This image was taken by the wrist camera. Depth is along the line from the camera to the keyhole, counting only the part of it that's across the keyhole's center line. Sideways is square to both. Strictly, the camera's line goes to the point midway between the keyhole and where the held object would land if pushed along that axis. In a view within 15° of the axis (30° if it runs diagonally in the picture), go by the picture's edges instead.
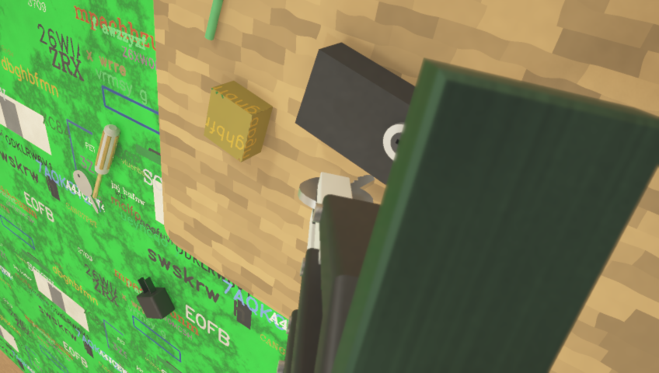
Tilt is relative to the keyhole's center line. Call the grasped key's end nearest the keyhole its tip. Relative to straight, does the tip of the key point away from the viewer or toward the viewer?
away
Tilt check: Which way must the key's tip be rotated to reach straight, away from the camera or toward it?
The tip must be rotated 10.1° toward the camera.
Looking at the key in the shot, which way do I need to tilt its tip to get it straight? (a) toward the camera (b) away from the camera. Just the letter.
a
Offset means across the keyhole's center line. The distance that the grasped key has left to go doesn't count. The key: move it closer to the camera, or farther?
Closer
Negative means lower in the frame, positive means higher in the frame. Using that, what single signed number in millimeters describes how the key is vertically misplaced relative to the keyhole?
-3.2 mm
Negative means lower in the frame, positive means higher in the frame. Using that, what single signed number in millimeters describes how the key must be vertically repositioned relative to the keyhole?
+3.2 mm
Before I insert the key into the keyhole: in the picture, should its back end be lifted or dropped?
Dropped
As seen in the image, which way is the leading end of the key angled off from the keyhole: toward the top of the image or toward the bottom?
bottom
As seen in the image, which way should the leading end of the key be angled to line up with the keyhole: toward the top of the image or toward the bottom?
top
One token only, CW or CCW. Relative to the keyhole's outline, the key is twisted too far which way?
CCW
